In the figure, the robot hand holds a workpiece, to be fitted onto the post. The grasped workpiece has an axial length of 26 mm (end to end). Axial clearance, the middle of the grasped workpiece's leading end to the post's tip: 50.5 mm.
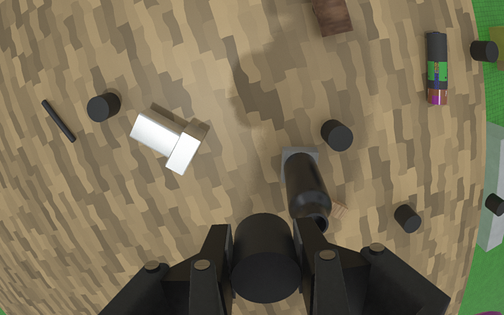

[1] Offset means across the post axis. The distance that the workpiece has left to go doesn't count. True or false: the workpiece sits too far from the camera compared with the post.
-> False
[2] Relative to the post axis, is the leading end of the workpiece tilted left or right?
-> left
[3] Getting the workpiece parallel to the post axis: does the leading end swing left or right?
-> right
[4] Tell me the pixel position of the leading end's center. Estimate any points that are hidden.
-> (263, 237)
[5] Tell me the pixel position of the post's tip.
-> (314, 225)
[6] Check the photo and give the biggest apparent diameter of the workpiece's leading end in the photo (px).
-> 57
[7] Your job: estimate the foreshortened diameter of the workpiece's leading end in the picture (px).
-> 47
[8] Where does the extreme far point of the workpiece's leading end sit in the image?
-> (267, 259)
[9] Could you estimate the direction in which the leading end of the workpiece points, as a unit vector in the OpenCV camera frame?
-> [-0.01, -0.29, 0.96]
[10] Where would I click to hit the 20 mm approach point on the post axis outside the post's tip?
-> (319, 245)
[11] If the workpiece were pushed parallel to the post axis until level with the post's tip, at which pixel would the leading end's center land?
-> (265, 184)
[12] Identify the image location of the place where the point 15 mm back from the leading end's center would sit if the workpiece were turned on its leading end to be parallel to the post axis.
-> (261, 261)
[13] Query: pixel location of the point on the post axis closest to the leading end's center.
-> (328, 284)
